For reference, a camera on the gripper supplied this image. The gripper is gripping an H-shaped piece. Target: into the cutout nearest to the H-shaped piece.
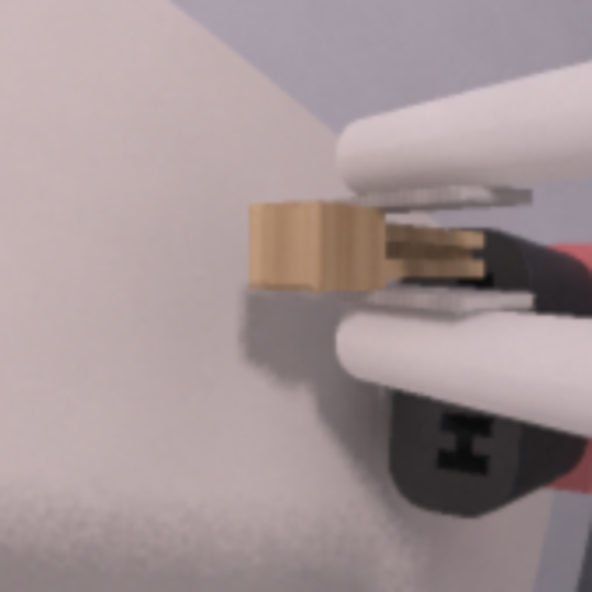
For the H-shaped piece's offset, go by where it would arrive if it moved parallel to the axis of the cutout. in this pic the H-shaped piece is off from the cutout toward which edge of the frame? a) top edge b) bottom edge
a
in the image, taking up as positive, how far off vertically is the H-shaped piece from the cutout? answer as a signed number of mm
+7.4 mm
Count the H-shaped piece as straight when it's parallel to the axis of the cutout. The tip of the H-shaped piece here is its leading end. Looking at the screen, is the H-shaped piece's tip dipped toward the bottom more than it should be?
No
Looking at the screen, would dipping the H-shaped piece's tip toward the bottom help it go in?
Yes
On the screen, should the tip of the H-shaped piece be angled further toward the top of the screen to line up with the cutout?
No
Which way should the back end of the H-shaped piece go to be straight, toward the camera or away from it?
Away from the camera, by 2°.
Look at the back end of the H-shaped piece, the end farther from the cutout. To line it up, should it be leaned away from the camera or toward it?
Away
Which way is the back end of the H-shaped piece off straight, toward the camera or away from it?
Toward the camera, by 2°.
